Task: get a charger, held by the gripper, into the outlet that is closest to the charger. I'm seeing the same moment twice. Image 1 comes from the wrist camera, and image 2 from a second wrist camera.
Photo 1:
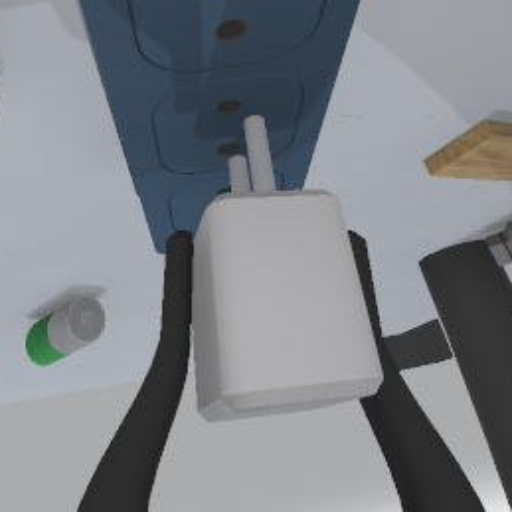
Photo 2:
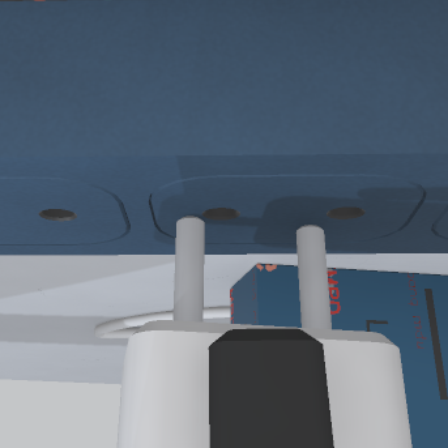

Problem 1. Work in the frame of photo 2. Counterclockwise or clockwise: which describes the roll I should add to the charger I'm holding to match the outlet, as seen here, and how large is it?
Counterclockwise, 9°.
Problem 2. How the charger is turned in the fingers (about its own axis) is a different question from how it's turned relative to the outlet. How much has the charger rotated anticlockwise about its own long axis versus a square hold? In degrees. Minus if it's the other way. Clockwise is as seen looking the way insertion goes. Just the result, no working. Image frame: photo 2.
-10
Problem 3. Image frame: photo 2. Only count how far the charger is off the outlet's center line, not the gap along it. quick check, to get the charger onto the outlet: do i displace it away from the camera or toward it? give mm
toward the camera, 3.3 mm
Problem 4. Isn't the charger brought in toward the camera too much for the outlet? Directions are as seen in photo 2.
No
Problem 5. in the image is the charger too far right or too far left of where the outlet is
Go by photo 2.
too far left
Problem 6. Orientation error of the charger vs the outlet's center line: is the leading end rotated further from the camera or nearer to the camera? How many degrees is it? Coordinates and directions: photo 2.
5° further
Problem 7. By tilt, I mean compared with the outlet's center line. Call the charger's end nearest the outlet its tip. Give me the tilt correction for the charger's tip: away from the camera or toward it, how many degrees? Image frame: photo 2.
Toward the camera, 5°
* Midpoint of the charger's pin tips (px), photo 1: [244, 139]
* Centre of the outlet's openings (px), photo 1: [228, 129]
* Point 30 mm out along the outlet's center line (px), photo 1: [260, 273]
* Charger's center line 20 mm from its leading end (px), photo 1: [257, 229]
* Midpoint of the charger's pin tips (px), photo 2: [250, 224]
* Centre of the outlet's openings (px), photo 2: [283, 213]
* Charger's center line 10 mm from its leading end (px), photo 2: [252, 287]
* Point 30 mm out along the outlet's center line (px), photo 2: [295, 431]
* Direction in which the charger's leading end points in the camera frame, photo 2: [0.02, -0.83, 0.56]
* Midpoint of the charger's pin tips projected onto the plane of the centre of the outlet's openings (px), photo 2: [250, 221]
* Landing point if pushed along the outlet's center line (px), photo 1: [244, 137]
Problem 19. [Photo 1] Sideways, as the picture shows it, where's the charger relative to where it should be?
Too far right
